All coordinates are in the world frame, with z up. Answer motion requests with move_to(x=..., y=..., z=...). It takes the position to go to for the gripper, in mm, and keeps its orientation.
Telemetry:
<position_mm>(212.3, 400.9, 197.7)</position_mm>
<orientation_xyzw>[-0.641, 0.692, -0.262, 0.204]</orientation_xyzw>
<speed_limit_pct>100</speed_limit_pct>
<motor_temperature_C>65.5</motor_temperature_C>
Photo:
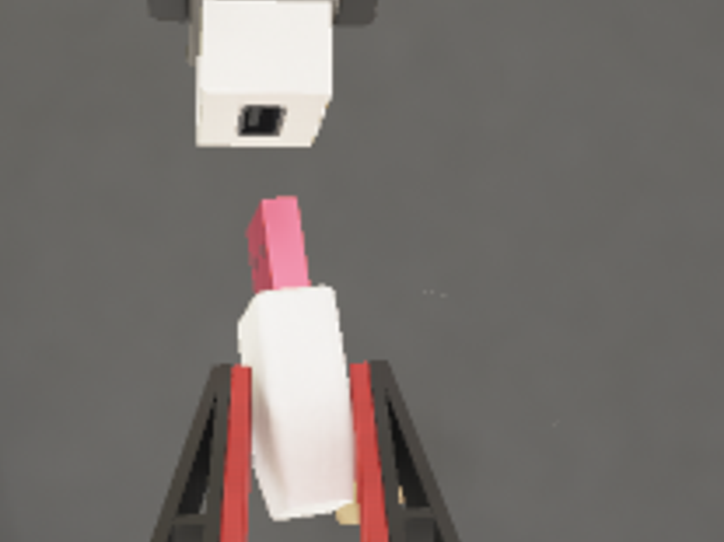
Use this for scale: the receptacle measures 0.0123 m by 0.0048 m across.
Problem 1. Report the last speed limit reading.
100%

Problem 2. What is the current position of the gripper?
(212.3, 400.9, 197.7)
